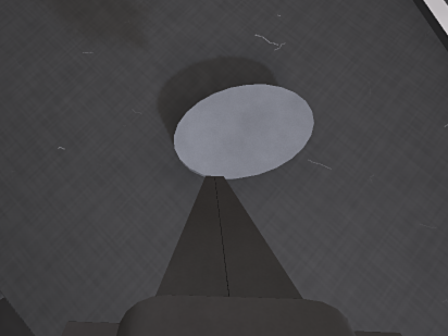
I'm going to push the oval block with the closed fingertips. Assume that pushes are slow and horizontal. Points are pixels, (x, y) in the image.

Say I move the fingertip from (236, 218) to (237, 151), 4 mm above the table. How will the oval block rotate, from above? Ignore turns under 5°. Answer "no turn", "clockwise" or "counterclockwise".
no turn

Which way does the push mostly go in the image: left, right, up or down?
up
